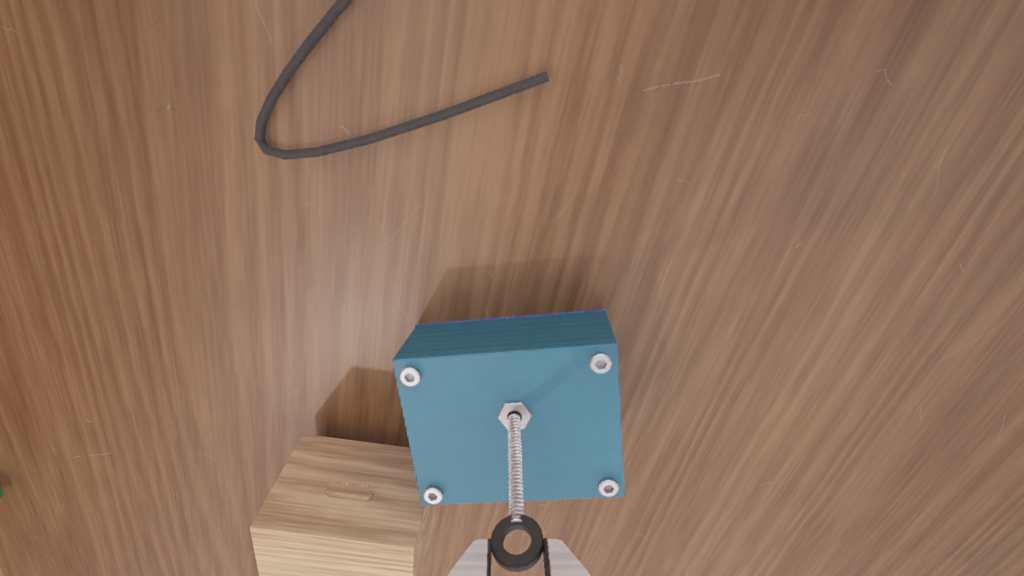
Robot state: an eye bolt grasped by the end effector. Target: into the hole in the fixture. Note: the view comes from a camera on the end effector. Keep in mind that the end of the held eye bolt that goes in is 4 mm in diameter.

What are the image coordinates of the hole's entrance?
(514, 417)

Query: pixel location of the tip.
(514, 417)

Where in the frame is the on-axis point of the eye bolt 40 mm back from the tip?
(517, 544)

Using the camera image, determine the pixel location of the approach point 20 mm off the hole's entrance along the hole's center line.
(510, 456)

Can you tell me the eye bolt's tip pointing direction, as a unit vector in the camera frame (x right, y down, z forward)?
[-0.02, -0.58, 0.82]

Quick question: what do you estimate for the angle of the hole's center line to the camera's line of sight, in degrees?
33 deg

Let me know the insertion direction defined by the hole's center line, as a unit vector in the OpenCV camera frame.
[0.07, -0.30, 0.95]

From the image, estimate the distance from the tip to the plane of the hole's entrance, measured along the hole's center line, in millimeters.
1 mm

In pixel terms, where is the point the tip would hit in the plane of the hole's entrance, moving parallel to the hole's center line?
(514, 416)

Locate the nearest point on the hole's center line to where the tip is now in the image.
(514, 418)

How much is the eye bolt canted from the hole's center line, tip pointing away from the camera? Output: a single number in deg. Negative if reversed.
-18

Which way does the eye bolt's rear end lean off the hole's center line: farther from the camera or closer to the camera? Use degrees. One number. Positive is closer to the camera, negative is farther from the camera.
-18

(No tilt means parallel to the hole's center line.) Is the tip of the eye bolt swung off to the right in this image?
No.

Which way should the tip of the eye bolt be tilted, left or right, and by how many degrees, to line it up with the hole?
Right, 6 degrees

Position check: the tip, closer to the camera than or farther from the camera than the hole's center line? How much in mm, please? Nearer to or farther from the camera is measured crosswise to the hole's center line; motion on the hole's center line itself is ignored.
0 mm
